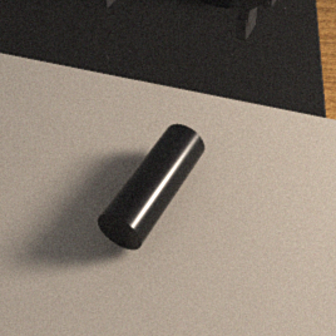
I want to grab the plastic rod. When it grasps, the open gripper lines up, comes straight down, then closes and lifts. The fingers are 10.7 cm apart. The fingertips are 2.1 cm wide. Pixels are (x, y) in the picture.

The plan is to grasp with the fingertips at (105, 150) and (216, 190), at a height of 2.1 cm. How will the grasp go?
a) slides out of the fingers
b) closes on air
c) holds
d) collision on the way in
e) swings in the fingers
c
